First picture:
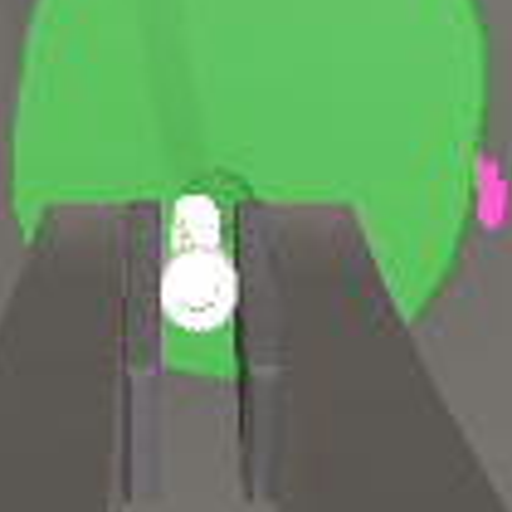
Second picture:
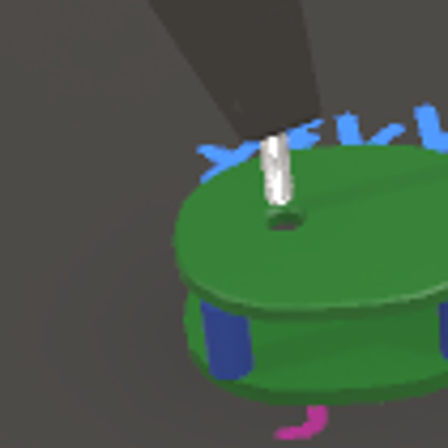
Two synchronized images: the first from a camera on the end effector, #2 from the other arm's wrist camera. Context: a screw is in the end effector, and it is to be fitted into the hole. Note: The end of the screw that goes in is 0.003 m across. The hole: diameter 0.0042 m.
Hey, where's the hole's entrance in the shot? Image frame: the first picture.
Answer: (218,207)

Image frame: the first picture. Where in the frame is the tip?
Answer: (194,214)

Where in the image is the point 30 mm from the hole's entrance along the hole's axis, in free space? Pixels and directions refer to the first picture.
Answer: (232,346)

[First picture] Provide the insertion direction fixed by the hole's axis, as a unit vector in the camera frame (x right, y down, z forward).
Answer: [0.00, -0.07, 1.00]

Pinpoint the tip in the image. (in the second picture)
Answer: (279,197)

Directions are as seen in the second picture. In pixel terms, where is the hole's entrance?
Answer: (283,217)

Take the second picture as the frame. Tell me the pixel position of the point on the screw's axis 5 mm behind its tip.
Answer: (275,159)

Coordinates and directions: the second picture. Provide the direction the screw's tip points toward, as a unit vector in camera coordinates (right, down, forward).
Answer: [0.06, 0.79, 0.61]

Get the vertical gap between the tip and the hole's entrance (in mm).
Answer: 1.6 mm

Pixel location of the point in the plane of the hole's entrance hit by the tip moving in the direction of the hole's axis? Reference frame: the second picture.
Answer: (280,210)

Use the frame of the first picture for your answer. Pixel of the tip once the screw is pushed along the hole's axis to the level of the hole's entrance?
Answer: (194,208)

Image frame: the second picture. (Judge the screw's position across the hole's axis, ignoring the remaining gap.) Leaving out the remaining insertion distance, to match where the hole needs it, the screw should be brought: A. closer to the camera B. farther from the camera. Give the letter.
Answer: A

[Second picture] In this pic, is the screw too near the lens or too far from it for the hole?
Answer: Too far

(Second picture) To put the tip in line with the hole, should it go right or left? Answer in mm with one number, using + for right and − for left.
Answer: 0.2

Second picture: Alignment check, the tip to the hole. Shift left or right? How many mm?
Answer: Right, 0.2 mm

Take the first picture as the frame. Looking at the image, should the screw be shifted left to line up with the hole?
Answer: No

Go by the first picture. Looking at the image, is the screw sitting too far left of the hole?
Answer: Yes
